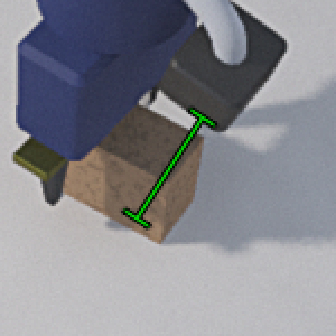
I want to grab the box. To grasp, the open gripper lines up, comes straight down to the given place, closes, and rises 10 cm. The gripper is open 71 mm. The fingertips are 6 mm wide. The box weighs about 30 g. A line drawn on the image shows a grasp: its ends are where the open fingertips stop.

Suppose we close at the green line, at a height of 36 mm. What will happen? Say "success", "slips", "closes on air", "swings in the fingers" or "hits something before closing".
success
